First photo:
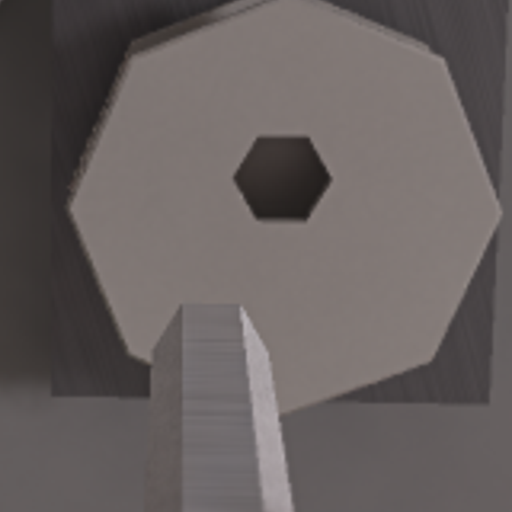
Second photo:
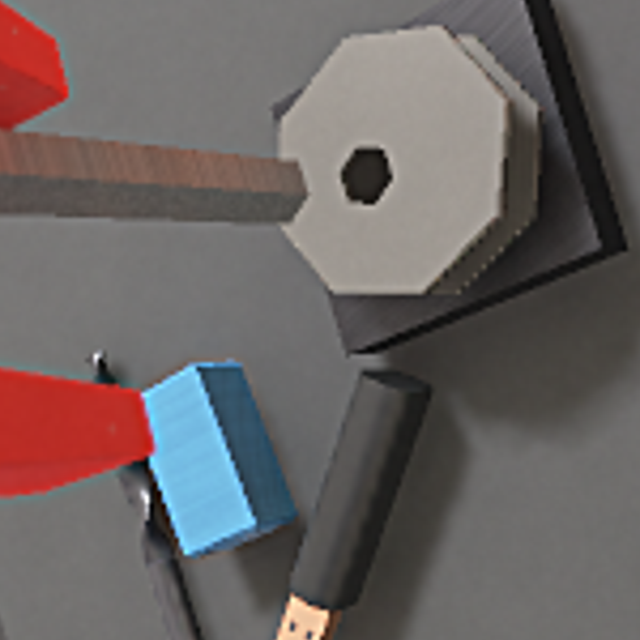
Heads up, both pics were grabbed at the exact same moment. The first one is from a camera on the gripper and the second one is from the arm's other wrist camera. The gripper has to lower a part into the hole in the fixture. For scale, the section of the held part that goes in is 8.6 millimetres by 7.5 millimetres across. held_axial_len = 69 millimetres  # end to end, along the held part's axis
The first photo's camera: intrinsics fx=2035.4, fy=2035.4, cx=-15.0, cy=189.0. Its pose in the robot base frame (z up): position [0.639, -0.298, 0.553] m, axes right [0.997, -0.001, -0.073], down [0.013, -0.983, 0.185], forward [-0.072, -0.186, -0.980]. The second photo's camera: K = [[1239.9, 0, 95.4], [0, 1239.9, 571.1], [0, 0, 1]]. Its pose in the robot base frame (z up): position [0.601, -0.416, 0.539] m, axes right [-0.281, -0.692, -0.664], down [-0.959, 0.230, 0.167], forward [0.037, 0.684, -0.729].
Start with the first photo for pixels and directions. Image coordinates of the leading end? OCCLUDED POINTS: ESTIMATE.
[209, 350]
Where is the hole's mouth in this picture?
[282, 179]
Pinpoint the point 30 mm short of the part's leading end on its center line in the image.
[216, 482]
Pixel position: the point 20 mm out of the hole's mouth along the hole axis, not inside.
[299, 223]
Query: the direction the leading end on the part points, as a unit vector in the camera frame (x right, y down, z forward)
[0.09, -0.19, 0.98]
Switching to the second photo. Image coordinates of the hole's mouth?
[365, 175]
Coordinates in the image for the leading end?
[281, 191]
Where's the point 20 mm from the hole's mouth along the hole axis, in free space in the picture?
[291, 166]
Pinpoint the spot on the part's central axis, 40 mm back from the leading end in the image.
[61, 176]
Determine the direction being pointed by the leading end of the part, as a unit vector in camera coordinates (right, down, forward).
[0.66, -0.19, 0.73]
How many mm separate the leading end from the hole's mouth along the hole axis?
36 mm
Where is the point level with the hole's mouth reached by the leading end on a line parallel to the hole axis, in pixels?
[419, 205]
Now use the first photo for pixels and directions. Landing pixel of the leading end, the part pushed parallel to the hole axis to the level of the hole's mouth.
[196, 248]
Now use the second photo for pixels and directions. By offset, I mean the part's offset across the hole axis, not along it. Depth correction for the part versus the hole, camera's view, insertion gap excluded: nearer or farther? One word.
farther
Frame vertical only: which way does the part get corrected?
Toward the top
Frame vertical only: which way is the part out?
Toward the bottom
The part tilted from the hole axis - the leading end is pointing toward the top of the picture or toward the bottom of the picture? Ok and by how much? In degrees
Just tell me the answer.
Up, 1 degree
